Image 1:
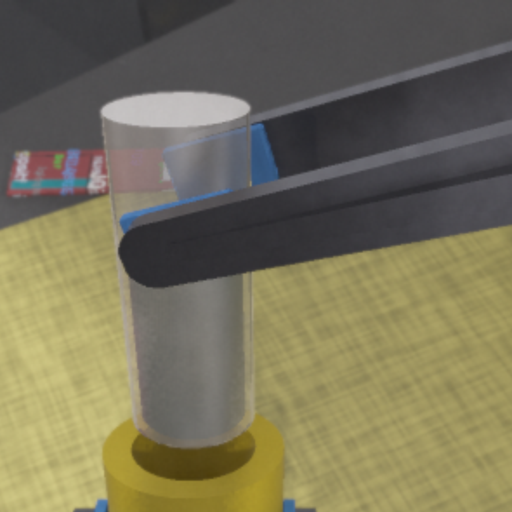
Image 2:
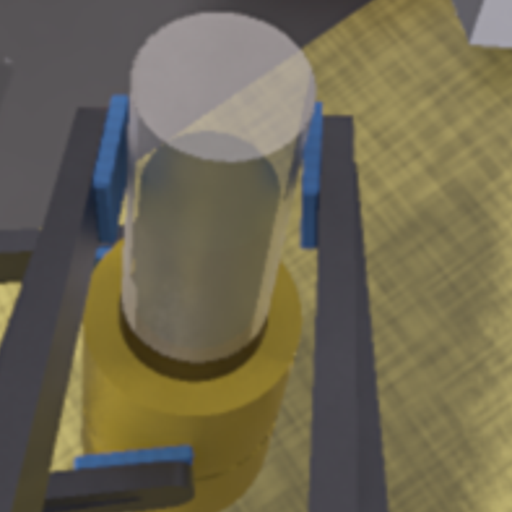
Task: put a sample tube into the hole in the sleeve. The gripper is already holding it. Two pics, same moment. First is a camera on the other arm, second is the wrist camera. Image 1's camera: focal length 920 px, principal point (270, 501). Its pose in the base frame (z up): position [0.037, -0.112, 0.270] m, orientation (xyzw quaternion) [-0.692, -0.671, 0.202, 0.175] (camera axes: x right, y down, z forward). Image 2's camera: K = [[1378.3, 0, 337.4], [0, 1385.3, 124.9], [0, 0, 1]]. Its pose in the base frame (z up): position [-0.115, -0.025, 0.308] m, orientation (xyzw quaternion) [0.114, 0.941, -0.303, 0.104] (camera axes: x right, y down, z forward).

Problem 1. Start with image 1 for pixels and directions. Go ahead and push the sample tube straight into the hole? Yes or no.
Yes. It's lined up and straight, so push it straight in.
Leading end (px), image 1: (194, 419)
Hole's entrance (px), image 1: (193, 446)
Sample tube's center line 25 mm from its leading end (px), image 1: (186, 287)
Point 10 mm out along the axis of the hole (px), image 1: (190, 398)
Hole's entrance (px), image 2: (193, 312)
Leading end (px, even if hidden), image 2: (196, 297)
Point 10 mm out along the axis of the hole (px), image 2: (198, 280)
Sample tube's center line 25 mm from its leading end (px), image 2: (207, 208)
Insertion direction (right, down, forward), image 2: [-0.15, 0.57, 0.81]
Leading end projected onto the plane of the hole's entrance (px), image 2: (193, 314)
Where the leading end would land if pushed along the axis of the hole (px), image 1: (195, 446)
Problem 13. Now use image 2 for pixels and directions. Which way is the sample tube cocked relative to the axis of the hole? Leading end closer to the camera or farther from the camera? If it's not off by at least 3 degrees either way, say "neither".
neither
